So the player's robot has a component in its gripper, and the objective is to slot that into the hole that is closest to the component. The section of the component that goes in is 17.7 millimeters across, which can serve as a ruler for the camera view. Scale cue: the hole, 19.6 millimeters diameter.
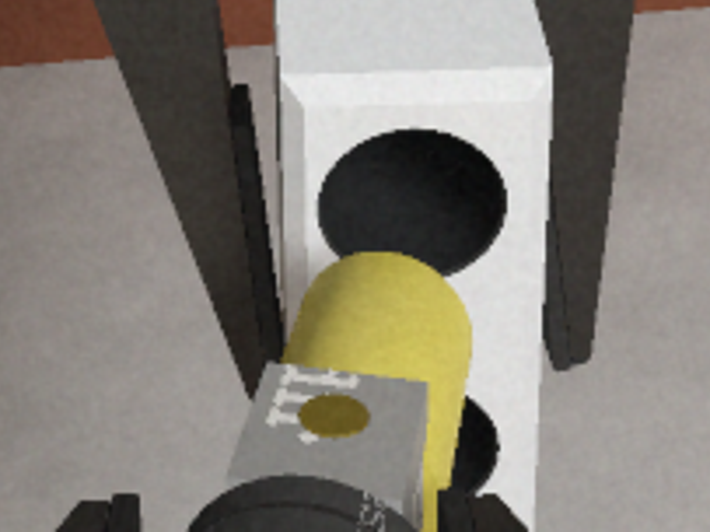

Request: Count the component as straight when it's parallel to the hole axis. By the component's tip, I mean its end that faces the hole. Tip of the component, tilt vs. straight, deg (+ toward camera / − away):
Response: -12°

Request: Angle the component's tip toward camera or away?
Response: toward

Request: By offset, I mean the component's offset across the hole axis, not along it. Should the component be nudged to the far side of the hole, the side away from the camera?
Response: No

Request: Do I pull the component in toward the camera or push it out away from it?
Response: Pull it in toward the camera, 3.7 mm.

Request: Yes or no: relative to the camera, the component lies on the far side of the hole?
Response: Yes

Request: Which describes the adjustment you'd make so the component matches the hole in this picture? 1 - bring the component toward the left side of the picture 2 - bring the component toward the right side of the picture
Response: 2

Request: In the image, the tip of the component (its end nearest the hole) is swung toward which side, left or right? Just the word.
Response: right

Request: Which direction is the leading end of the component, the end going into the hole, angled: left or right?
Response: right
